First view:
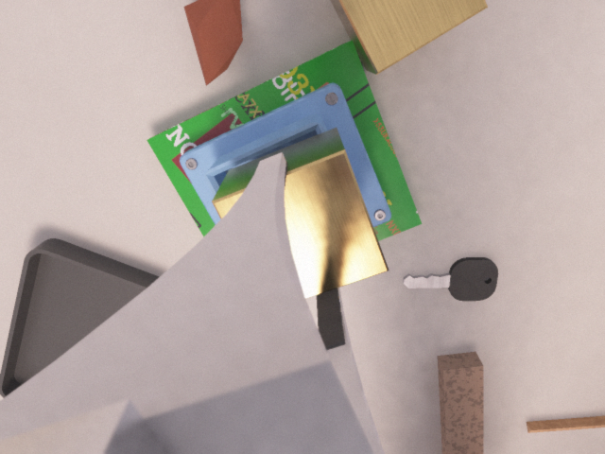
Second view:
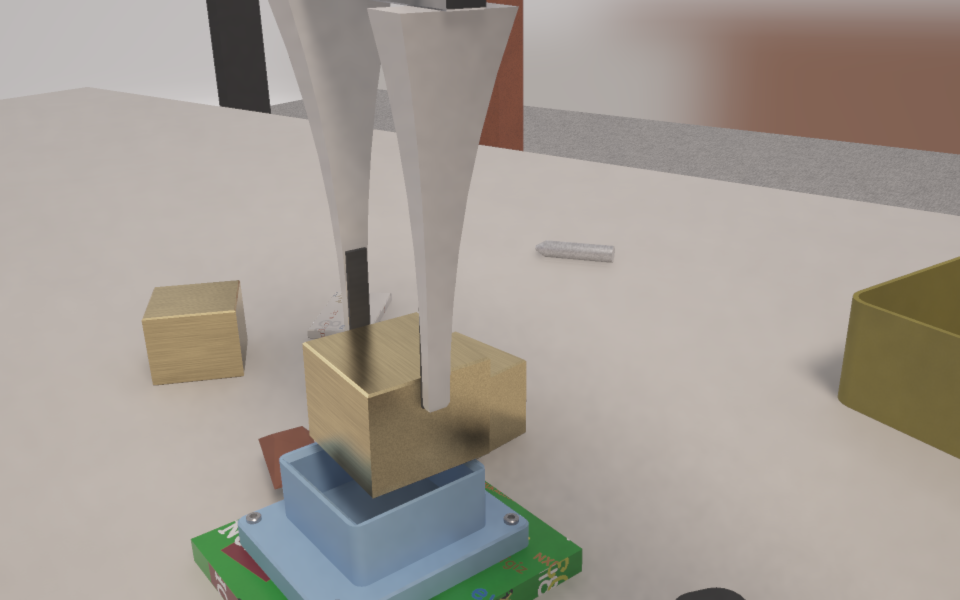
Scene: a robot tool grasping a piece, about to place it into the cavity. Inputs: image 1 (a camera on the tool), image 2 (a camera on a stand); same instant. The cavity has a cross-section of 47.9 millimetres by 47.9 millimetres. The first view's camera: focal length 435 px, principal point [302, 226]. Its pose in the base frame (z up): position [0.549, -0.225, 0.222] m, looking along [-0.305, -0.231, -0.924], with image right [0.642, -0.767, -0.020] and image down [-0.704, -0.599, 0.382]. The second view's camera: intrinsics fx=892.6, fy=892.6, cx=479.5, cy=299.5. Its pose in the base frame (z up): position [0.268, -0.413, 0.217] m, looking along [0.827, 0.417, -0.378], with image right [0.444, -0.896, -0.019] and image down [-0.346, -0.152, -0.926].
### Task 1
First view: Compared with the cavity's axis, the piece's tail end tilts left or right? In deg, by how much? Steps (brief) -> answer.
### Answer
Leading end at [303, 199]
30 mm back along its center line: [303, 227]
If it were straight, that would be at [301, 226]
The difference has a component of 1.9 px right
At about 2.78 px/mm, that's 1.9 / 2.78 = 0.7 mm
Its tail end leans asin(0.7 / 30) = 1° that way, so its leading end points left
Answer: right, 1°
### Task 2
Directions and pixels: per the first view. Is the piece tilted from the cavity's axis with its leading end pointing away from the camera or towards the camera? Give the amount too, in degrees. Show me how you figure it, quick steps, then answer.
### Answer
Leading end at [303, 199]
30 mm back along its center line: [303, 227]
If it were straight, that would be at [301, 226]
The difference has a component of 1.4 px away from the camera
At about 2.57 px/mm, that's 1.4 / 2.57 = 0.5 mm
Its tail end leans asin(0.5 / 30) = 1° that way, so its leading end points towards the camera
Answer: towards, 1°
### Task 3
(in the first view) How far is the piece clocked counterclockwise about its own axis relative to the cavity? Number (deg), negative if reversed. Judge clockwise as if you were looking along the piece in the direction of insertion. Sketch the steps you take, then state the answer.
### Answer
Across its leading end, its midline runs from [254, 217] to [354, 180]
Matched to the cavity, that would run from [255, 219] to [353, 177]
So it's rolled about 3° clockwise
Answer: -3
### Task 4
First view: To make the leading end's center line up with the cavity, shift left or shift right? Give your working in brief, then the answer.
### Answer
Leading end at [303, 199], cavity at [287, 204]
Gap along the axis ≈ 3.7 mm
Pushed straight in, it lands at [303, 196]
Its miss has a component of 15.2 px right
Scale that way ≈ 2.31 px/mm
Offset = 15.2 / 2.31 = 6.6 mm
Answer: left
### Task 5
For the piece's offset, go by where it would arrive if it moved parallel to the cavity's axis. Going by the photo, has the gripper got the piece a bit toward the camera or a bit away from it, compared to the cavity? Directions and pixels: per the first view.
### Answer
A bit toward the camera, 4.2 mm.
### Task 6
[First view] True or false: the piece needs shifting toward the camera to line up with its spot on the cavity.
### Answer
False
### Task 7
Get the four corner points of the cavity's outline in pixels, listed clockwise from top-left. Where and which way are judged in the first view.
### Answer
[212, 177], [315, 130], [359, 229], [262, 268]
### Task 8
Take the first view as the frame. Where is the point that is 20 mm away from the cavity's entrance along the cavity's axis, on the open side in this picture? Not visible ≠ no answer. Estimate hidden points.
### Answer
[284, 221]
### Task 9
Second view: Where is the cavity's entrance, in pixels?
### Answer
[380, 462]
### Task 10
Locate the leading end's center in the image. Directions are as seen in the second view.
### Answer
[398, 446]
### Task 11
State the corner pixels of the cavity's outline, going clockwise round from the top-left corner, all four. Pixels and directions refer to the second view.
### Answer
[288, 458], [400, 415], [475, 467], [357, 520]
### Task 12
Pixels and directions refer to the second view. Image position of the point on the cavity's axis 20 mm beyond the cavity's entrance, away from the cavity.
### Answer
[377, 413]
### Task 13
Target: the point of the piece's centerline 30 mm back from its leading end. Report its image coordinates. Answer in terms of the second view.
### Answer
[395, 371]
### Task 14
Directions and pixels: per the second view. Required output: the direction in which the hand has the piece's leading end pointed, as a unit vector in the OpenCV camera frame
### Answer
[-0.01, 0.92, 0.39]
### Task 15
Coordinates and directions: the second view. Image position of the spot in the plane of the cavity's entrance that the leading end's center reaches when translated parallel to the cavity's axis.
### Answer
[398, 454]
